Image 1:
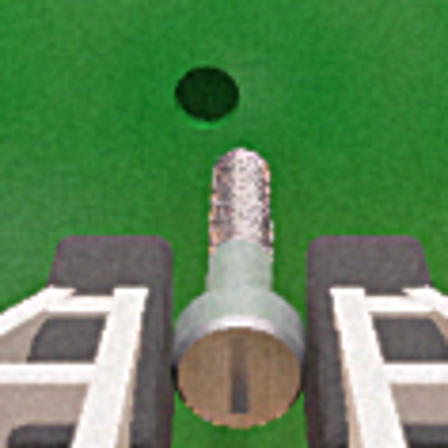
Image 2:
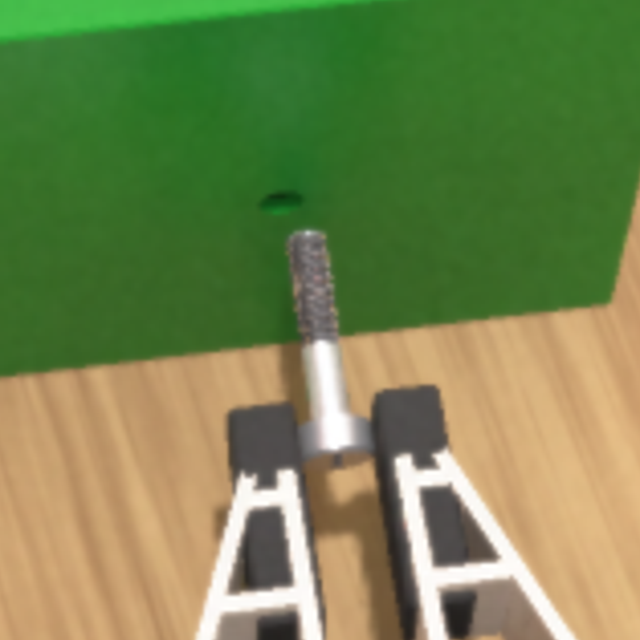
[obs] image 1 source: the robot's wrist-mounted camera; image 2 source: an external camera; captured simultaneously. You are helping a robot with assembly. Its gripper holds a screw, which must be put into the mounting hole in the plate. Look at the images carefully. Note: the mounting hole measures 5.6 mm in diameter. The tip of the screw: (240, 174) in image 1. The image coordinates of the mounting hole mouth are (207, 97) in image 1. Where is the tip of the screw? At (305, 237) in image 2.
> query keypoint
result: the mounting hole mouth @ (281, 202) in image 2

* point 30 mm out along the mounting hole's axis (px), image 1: (198, 238)
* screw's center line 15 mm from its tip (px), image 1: (239, 268)
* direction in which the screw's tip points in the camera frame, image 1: [0.00, -0.55, 0.84]
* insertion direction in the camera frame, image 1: [0.00, -0.43, 0.90]
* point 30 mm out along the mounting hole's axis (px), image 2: (315, 423)
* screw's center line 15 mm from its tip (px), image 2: (321, 350)
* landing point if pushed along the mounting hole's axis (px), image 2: (303, 223)
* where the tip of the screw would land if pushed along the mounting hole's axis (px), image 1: (240, 166)
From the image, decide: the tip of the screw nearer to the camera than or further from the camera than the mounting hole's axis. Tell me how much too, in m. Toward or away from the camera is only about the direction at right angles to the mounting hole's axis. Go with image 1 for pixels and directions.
0.0061 m further
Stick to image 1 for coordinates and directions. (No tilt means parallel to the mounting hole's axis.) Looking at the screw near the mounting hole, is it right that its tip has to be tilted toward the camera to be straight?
No
